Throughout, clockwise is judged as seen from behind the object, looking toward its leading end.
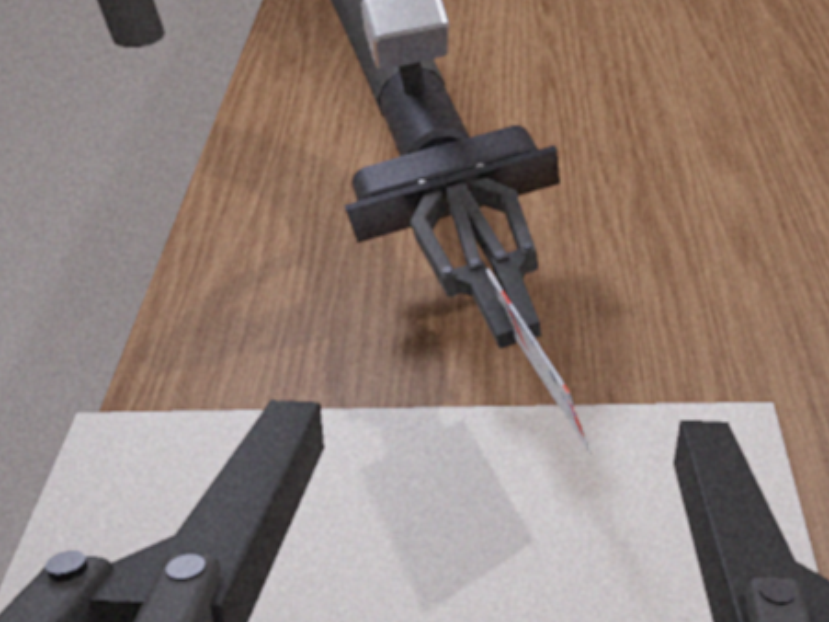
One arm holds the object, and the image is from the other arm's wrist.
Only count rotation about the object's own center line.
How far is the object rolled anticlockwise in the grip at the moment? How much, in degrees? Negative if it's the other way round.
-9
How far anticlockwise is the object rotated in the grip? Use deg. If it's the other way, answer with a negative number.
-9
